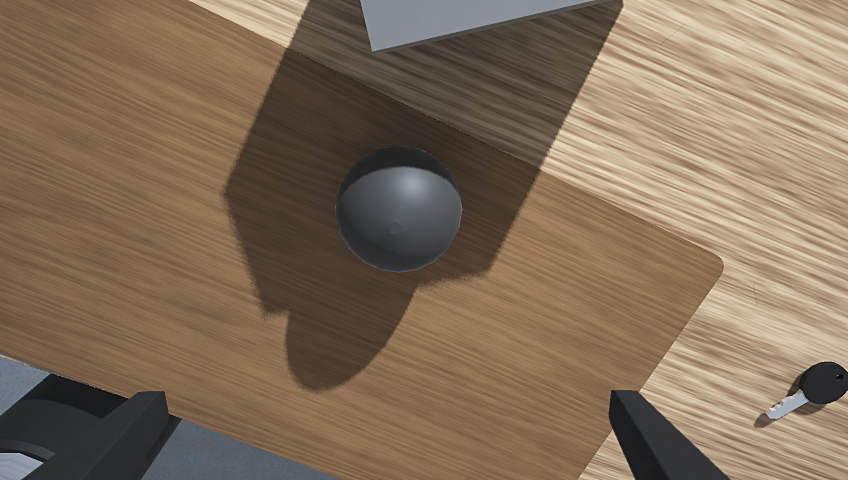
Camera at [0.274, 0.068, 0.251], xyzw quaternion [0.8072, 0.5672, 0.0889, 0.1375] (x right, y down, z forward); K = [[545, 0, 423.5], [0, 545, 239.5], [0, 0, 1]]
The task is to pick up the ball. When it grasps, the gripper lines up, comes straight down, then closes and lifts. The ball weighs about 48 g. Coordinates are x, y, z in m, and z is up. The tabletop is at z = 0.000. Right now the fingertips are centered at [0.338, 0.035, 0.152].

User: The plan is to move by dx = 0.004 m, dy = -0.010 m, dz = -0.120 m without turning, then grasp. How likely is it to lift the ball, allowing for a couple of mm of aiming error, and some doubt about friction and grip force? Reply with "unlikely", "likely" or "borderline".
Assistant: borderline

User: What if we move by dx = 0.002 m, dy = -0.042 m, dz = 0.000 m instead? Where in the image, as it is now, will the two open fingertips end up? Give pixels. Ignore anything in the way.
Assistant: [5, 464] and [425, 464]

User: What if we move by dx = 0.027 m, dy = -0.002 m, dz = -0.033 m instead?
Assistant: [256, 411] and [588, 411]

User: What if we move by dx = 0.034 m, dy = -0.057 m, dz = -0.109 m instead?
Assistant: [204, 351] and [421, 350]

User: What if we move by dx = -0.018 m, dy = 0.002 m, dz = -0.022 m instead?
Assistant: [177, 286] and [570, 284]

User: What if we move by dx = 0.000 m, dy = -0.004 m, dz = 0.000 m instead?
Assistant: [149, 409] and [590, 408]

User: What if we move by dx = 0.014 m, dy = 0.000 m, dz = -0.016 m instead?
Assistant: [223, 409] and [603, 409]
